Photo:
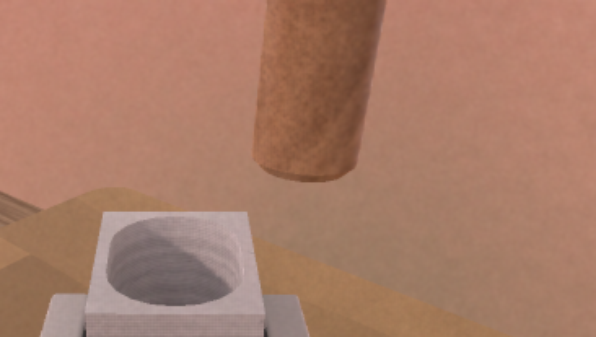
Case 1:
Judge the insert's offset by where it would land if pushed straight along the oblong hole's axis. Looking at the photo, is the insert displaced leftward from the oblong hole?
No

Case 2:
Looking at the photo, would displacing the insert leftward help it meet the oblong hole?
Yes

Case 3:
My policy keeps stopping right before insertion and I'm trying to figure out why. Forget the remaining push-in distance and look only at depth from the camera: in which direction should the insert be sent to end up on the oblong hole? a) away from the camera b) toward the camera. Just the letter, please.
b

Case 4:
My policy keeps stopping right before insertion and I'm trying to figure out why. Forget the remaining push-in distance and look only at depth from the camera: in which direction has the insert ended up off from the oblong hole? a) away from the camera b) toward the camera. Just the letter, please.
a

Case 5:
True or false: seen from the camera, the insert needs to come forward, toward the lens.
True

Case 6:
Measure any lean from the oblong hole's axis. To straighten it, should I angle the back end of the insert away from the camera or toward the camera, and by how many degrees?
Toward the camera, 2 degrees

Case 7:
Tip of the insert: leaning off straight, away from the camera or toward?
Toward

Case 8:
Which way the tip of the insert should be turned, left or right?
It should be turned to the right.
